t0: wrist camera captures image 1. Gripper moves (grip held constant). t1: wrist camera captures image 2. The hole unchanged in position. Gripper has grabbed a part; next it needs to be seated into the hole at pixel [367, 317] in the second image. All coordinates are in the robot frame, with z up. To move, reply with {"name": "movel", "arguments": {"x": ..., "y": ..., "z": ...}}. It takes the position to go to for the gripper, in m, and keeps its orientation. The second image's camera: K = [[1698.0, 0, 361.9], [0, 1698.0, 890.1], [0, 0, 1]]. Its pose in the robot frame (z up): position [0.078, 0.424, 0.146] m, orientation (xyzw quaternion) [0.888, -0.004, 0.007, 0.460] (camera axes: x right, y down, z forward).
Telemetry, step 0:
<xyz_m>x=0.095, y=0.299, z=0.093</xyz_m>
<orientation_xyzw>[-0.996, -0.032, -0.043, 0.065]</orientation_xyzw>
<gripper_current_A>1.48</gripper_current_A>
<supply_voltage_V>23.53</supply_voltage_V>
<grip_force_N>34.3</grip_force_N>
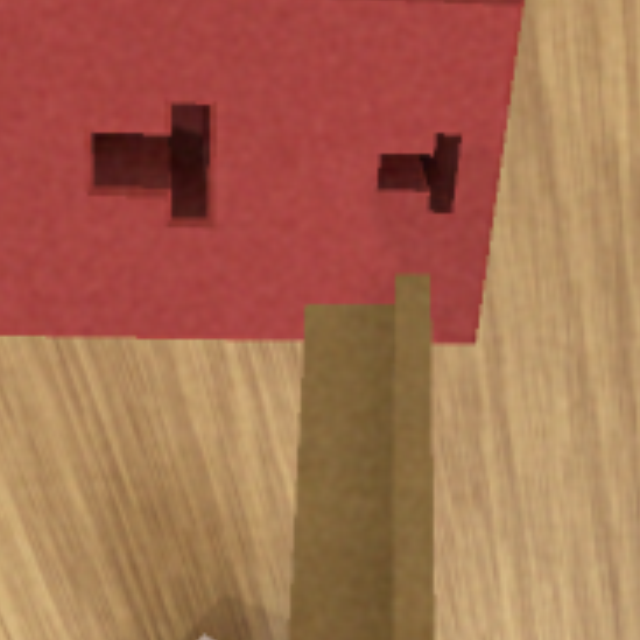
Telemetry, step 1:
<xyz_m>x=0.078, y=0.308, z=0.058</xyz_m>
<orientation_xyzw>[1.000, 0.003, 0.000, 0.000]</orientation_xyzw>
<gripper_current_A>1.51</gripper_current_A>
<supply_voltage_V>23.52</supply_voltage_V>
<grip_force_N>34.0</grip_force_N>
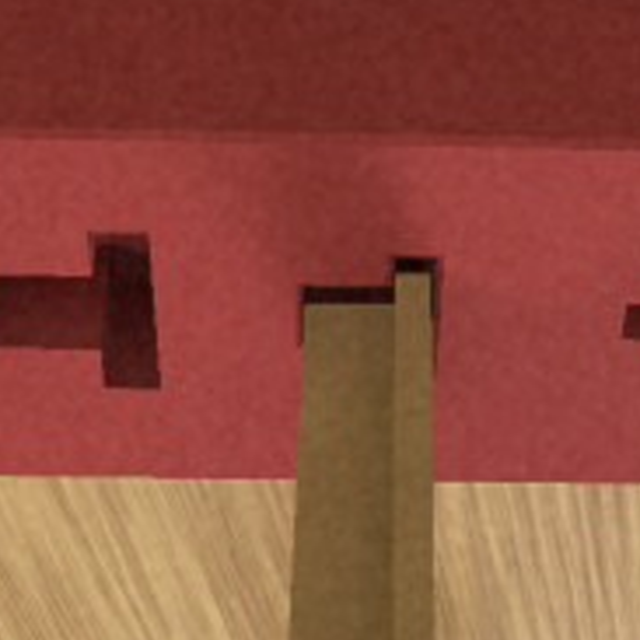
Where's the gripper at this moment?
x=0.078, y=0.308, z=0.058
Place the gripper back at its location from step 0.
{"name": "movel", "arguments": {"x": 0.095, "y": 0.299, "z": 0.093}}
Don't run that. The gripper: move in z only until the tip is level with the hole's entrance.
{"name": "movel", "arguments": {"x": 0.078, "y": 0.308, "z": 0.058}}
